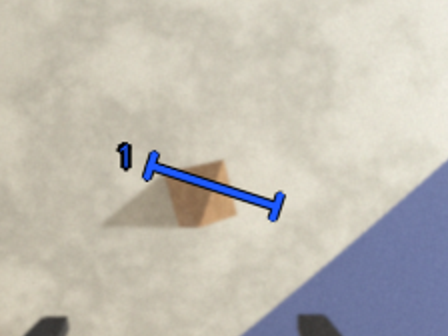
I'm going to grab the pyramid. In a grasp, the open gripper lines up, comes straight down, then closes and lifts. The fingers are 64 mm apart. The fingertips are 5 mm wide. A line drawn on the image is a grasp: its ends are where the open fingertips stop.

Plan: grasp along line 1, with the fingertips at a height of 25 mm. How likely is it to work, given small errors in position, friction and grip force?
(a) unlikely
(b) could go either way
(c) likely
a
